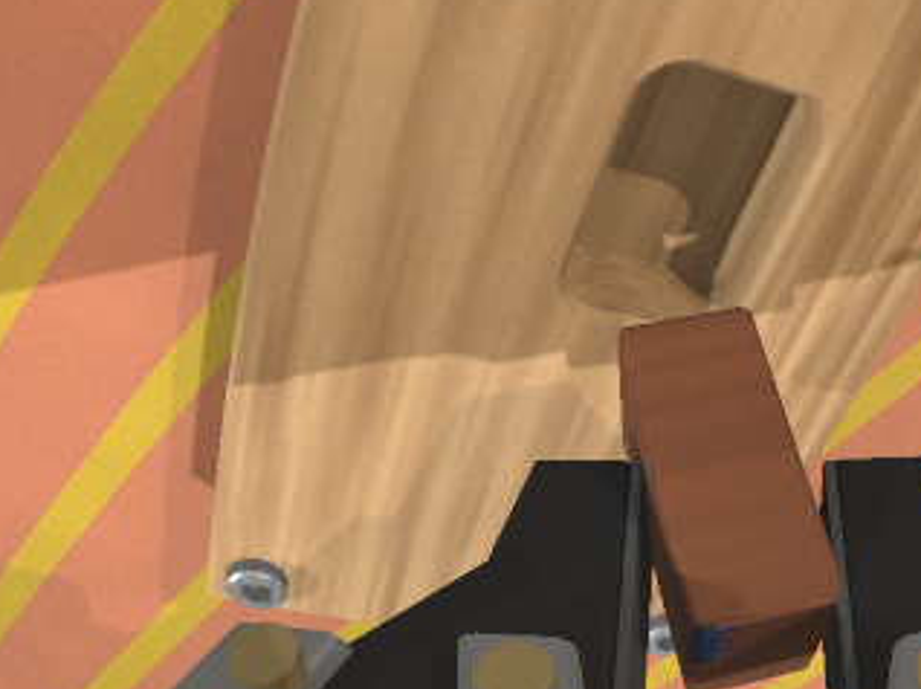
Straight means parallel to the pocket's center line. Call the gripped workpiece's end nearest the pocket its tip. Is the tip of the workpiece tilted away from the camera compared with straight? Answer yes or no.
no
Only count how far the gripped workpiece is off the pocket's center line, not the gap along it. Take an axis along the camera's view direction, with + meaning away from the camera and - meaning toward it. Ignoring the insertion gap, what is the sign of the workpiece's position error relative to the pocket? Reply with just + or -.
+
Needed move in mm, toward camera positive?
7 mm
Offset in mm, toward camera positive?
-7 mm
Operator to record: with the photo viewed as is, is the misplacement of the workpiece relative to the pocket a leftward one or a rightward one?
Leftward
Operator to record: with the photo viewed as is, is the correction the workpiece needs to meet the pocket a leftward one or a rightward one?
Rightward
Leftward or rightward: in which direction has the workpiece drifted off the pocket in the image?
Leftward
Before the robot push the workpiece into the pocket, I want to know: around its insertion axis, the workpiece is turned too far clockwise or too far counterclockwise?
Too far counterclockwise
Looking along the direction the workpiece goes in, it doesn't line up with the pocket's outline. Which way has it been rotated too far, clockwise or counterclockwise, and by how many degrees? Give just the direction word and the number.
counterclockwise 24
